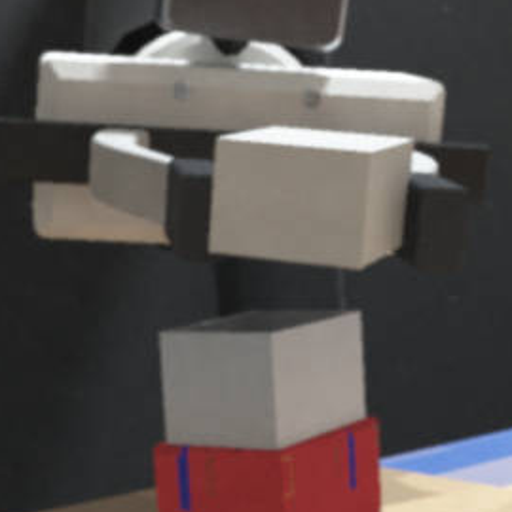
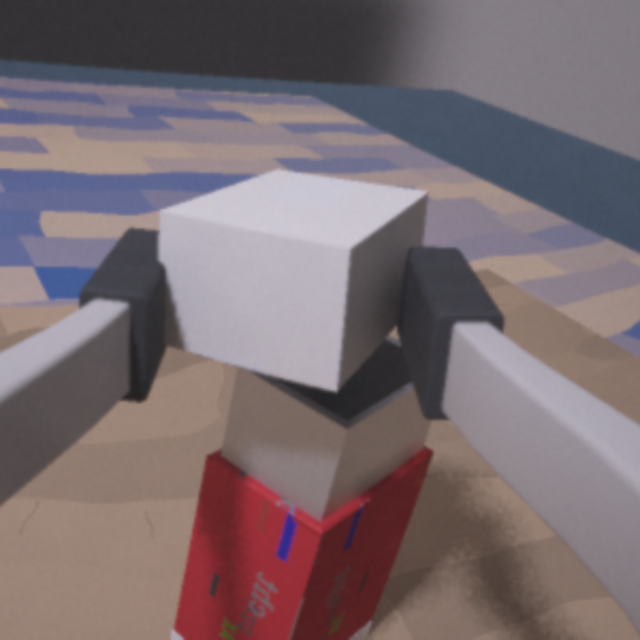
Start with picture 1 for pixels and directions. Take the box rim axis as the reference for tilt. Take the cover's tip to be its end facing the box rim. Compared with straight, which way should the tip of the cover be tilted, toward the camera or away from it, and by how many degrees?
Toward the camera, 4°
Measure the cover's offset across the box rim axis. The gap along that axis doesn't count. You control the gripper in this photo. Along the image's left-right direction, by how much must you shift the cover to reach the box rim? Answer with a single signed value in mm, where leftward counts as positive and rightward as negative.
+10 mm
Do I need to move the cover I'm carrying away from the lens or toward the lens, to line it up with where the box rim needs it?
I need to move it toward the lens.
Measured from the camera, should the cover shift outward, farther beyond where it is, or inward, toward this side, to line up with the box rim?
Inward
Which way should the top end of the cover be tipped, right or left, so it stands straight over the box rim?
It should be tipped left.
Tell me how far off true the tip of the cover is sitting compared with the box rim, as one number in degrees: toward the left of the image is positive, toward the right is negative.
7°
